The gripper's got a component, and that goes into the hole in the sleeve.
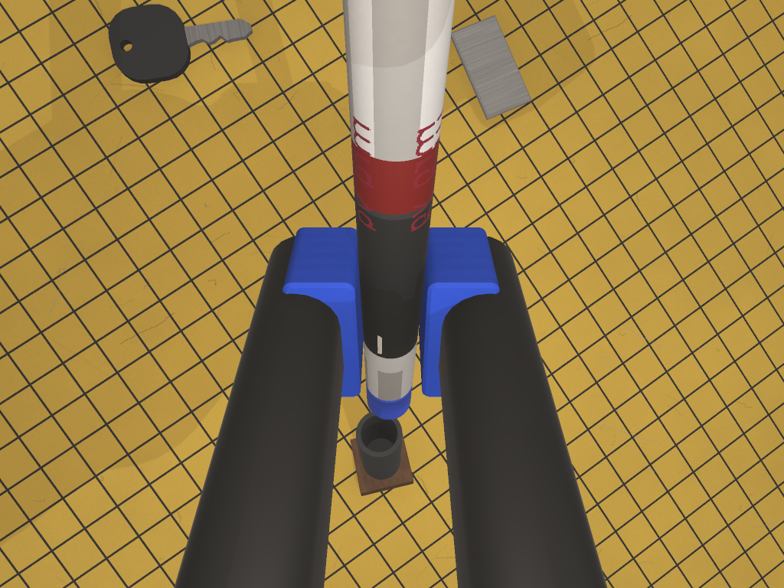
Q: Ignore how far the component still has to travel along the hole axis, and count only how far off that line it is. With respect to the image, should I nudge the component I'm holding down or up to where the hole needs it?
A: up
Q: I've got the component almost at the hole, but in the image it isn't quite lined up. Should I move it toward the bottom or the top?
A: top
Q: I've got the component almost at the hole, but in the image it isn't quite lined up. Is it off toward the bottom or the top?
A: bottom
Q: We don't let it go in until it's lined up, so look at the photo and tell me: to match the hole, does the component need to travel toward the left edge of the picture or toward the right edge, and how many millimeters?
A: Toward the left edge, 3 mm
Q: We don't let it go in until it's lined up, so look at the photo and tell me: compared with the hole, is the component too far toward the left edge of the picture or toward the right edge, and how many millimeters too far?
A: Toward the right edge, 3 mm
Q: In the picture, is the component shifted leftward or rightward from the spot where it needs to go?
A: It's shifted rightward.
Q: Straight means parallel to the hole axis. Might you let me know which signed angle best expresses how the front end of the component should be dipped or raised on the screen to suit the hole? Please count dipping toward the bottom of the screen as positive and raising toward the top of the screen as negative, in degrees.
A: -6°
